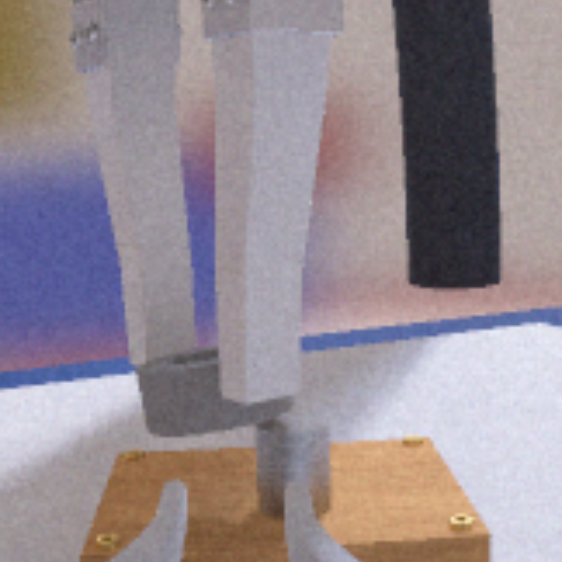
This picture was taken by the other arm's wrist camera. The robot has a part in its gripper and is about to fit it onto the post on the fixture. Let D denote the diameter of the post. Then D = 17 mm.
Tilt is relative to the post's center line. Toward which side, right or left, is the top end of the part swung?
left
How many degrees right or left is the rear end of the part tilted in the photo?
8° left.
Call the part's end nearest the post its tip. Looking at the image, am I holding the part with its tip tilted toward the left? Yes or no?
No
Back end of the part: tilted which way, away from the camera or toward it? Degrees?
Away from the camera, 4°
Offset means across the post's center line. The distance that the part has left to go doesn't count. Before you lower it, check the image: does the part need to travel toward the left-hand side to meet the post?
No
